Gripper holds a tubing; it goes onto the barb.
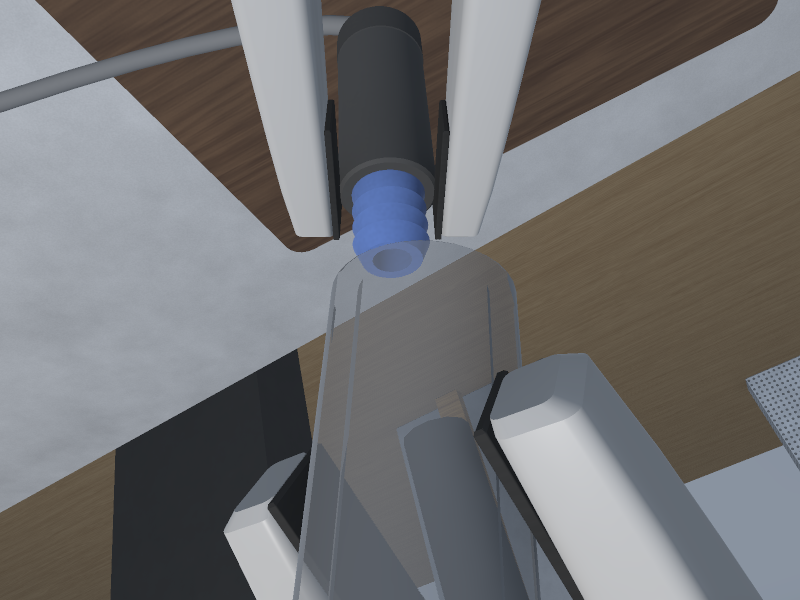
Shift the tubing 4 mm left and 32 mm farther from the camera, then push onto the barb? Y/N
No. Swing the tubing's rear end 5 deg right and 3 deg farther from the camera, pivoting on its leading end. Then make that move, and push it straight on.
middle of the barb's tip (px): [392, 260]
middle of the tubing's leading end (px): [423, 298]
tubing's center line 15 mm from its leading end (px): [420, 429]
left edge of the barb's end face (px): [361, 262]
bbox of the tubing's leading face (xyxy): [332, 238, 516, 345]
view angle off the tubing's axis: 55 deg
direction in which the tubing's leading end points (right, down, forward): [0.04, -0.82, 0.57]
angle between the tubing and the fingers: 55 deg
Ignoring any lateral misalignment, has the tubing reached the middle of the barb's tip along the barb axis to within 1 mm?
no
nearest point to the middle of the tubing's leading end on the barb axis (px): [401, 415]
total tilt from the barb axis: 6 deg
